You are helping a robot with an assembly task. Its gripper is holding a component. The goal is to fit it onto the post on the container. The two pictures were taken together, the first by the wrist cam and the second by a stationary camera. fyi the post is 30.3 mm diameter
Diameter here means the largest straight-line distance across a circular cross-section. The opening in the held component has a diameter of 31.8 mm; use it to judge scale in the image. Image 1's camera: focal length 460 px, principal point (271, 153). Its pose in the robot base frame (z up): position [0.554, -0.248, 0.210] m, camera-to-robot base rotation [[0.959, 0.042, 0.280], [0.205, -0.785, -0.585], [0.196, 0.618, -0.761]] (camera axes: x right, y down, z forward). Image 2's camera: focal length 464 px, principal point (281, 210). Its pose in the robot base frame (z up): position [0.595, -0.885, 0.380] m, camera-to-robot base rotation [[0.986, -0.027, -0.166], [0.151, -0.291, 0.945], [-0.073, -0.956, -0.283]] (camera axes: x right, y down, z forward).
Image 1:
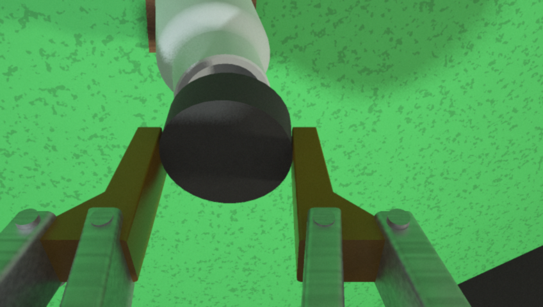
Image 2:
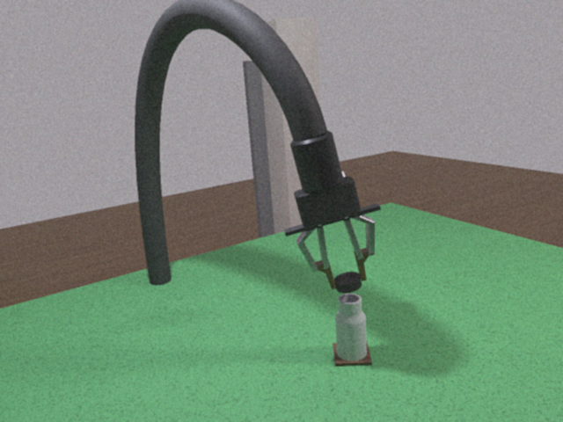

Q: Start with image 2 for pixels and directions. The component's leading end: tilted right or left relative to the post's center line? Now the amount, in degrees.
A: 11 degrees right

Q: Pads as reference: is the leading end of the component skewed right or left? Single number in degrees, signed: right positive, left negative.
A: 0

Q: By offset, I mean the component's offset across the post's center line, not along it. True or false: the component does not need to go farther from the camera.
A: True

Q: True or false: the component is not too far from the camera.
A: False

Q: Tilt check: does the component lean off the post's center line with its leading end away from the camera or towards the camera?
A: away

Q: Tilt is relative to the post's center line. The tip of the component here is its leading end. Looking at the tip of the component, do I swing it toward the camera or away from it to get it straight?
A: Toward
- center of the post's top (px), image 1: (223, 99)
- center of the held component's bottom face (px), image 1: (229, 126)
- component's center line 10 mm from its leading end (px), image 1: (227, 148)
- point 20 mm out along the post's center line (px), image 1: (232, 137)
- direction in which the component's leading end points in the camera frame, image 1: [0.00, -0.63, 0.77]
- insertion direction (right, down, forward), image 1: [-0.20, -0.62, 0.76]
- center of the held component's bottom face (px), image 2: (349, 286)
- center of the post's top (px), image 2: (349, 298)
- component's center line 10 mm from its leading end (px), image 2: (347, 280)
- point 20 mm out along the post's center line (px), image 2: (349, 284)
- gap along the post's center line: 16.5 mm
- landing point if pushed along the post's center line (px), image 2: (349, 297)
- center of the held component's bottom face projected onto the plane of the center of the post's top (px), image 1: (223, 95)

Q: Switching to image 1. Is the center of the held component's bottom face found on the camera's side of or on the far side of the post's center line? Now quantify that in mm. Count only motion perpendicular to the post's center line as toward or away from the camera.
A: 1.4 mm to the camera's side

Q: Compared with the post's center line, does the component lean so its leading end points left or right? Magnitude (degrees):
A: 11 degrees right

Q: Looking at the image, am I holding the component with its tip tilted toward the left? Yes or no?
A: No
